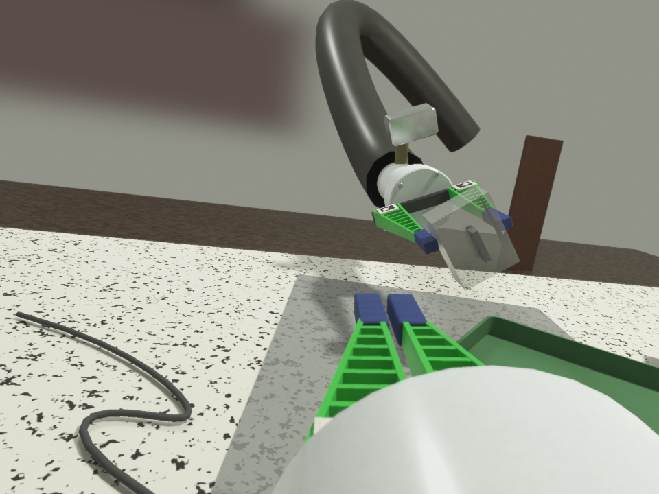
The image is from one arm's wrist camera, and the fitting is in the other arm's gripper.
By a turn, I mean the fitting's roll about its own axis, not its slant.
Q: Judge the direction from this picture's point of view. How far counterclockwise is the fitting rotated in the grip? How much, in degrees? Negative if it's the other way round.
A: +13
